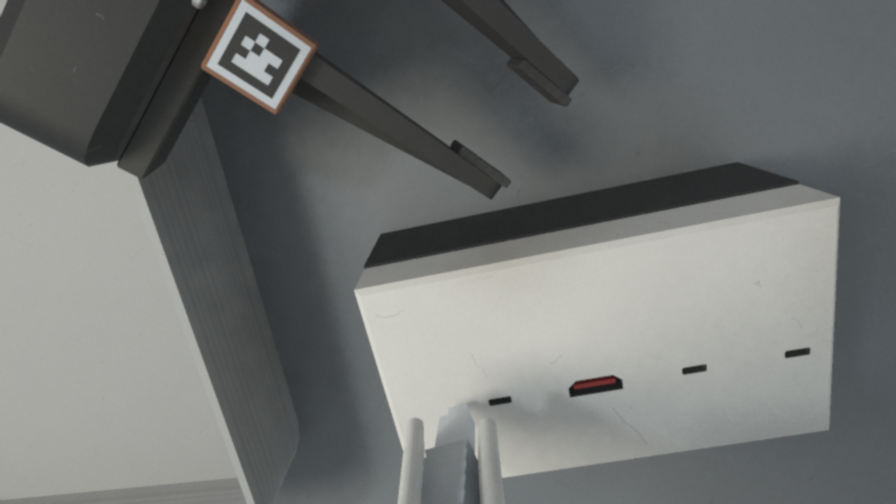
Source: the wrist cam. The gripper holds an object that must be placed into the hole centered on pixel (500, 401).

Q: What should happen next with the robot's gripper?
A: Swing the object's back end 3° to the right, pivoting on its tip. Turn it 9° clockwise, as seen from its back end. Shift the object 11.5 mm to the right. Then guide it straight in.

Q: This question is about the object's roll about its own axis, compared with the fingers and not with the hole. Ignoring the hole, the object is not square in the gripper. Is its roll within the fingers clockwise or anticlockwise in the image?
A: Anticlockwise

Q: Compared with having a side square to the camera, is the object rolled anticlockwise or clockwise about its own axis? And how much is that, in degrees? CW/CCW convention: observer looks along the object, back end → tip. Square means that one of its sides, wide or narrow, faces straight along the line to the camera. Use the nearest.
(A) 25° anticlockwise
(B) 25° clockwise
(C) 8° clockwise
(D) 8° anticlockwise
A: A

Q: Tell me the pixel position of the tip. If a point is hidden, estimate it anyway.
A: (458, 407)

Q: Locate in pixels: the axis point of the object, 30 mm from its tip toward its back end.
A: (450, 496)

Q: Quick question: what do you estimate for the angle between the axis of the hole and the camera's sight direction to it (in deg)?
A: 37°

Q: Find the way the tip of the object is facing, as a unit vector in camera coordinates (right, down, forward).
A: [0.08, -0.35, 0.93]

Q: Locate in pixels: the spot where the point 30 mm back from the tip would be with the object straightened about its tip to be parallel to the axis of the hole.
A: (457, 495)

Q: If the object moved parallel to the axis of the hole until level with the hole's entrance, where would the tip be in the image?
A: (458, 401)
